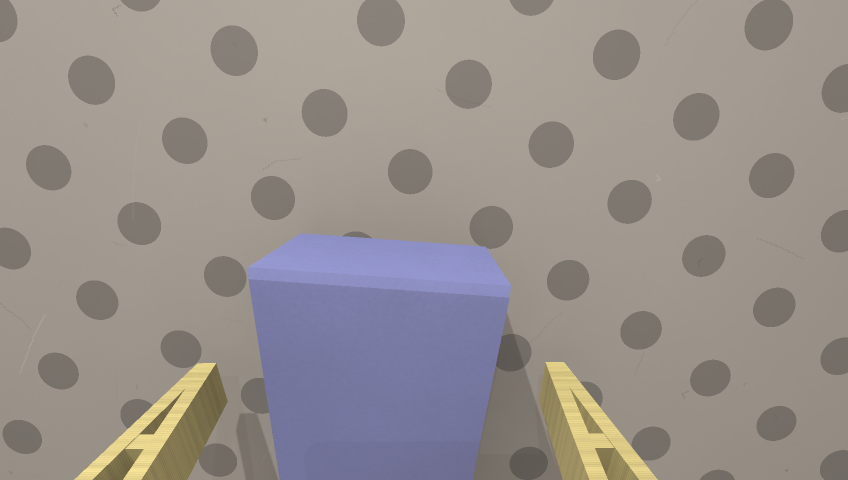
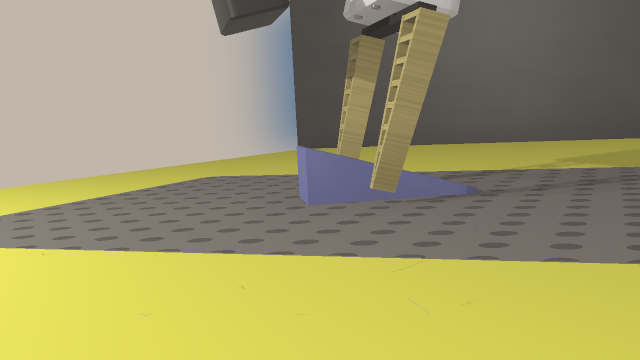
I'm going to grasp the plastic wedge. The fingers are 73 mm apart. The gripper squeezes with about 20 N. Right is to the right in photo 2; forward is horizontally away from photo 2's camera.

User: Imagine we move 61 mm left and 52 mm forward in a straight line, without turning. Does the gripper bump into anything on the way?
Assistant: Yes
